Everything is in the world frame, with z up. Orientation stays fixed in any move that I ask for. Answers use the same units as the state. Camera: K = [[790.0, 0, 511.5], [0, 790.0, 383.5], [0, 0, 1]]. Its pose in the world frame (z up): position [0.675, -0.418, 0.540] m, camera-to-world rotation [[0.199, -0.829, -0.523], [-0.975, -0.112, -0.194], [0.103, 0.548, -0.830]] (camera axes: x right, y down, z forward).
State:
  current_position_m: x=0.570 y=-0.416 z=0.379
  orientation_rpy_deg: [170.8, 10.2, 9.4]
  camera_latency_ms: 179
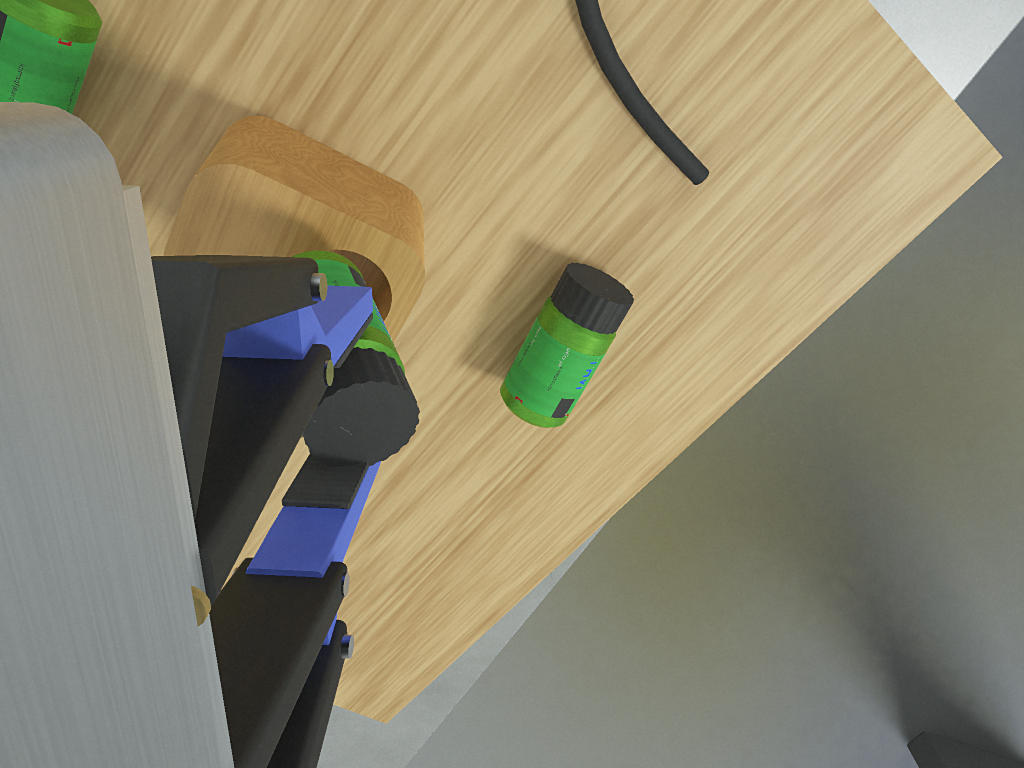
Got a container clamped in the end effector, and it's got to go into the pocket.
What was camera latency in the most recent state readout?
179 ms

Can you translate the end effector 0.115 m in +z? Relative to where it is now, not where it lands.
x=0.000 y=0.000 z=0.115
